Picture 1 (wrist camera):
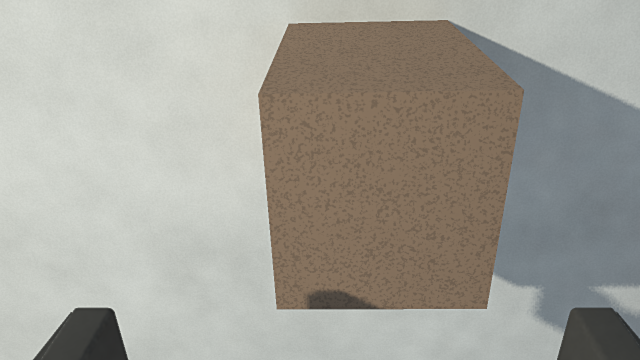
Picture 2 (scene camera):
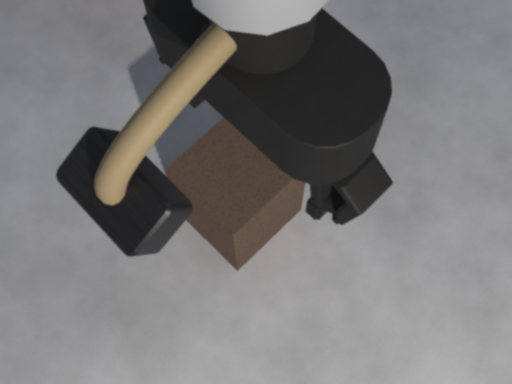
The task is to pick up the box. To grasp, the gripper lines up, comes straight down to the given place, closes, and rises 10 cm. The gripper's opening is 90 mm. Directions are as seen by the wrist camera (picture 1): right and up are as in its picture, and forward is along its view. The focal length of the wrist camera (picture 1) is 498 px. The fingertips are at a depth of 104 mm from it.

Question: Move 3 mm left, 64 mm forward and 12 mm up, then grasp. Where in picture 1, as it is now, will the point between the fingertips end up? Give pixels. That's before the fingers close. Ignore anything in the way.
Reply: (322, 247)

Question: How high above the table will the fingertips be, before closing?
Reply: 61 mm

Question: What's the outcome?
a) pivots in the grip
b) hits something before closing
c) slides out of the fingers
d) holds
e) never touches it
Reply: b

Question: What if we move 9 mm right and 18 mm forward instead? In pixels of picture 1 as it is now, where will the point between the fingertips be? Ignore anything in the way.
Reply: (371, 324)

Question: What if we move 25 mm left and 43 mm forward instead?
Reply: (247, 299)

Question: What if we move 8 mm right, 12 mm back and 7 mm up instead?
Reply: (384, 331)
